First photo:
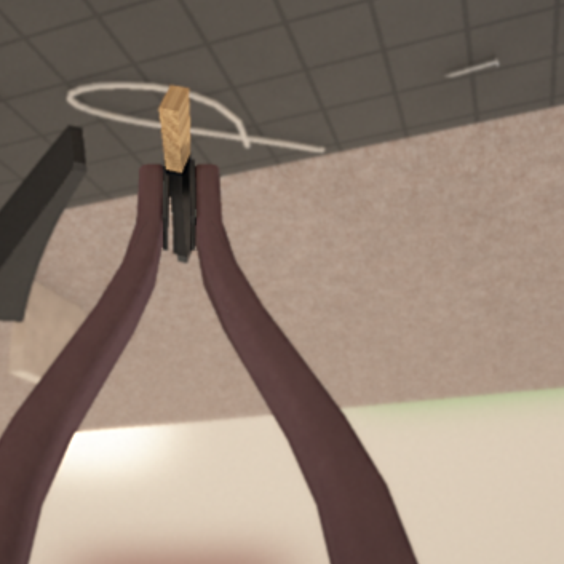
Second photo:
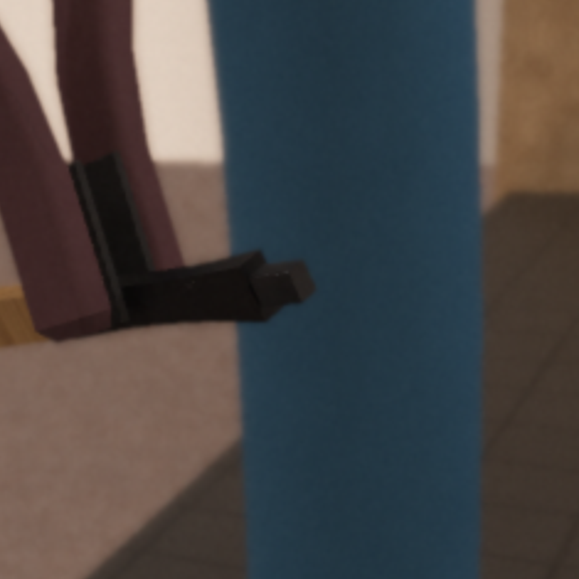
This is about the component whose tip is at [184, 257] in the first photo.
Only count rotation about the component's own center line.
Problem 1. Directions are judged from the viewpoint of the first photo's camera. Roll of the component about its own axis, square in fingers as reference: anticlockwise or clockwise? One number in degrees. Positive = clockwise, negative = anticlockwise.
18
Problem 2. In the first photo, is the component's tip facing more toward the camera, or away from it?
Away
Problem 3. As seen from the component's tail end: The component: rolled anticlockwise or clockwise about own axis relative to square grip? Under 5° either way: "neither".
Clockwise
